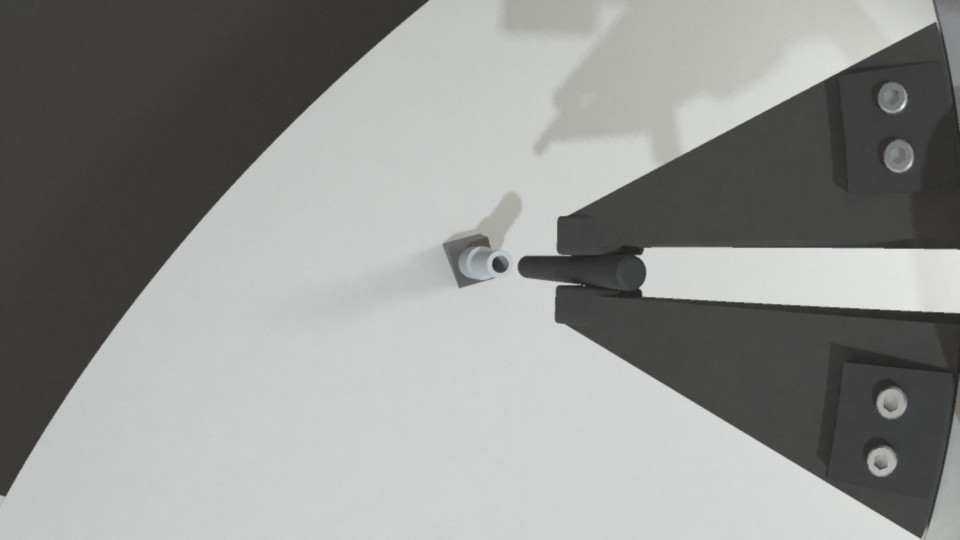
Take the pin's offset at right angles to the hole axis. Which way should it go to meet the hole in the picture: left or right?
Right
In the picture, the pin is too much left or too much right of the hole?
Too much left
